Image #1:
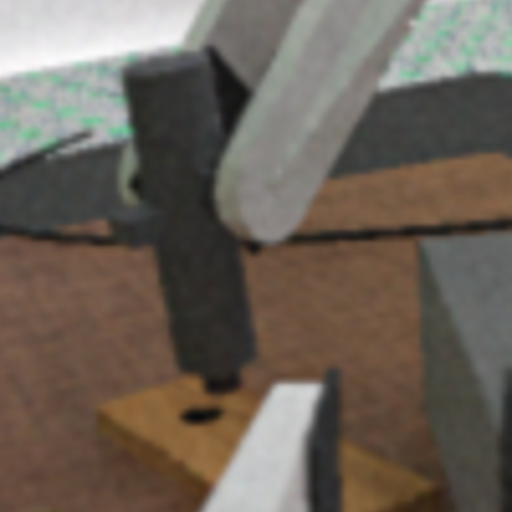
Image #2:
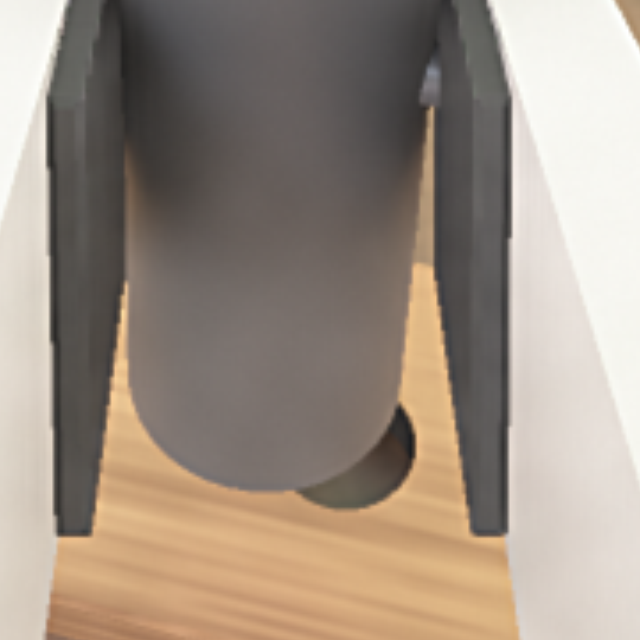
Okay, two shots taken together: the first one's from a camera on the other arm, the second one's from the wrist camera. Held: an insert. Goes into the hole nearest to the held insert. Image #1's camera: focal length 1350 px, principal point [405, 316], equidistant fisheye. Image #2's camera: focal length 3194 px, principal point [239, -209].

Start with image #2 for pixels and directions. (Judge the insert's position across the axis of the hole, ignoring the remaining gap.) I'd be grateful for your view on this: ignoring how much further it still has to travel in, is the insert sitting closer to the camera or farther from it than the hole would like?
closer

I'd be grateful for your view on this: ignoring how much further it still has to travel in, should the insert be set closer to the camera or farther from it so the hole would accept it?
farther

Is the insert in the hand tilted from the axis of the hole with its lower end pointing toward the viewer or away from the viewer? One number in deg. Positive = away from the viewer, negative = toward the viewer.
-4.7

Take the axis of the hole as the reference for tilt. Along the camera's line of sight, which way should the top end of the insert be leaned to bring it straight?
Toward the camera
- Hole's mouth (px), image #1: [201, 415]
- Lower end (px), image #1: [223, 387]
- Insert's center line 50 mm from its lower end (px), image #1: [171, 109]
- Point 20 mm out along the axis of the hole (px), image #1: [189, 309]
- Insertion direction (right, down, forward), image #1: [0.05, 0.94, 0.35]
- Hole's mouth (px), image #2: [344, 443]
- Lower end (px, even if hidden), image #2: [262, 424]
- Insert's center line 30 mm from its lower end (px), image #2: [275, 101]
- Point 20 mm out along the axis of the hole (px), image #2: [350, 274]
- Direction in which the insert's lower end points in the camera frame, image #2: [-0.02, 0.66, 0.75]
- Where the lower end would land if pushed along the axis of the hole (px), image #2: [263, 470]
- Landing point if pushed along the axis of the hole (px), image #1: [226, 417]
